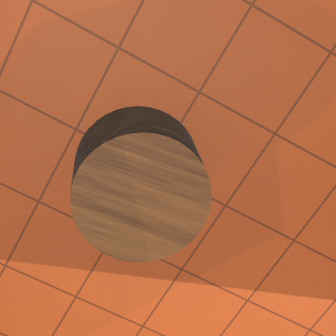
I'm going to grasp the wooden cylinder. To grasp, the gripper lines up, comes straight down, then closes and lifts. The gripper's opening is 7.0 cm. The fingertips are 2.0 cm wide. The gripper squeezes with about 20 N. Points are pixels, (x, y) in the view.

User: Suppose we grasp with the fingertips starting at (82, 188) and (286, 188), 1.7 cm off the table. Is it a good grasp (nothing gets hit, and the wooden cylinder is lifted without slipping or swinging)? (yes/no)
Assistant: no
